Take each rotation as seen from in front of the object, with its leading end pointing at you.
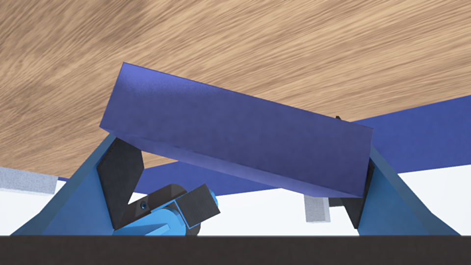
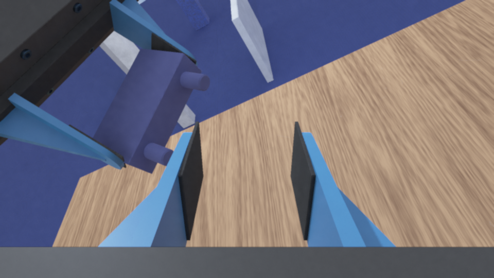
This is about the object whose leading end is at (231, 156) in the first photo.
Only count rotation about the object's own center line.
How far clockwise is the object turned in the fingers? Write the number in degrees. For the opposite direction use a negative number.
-15
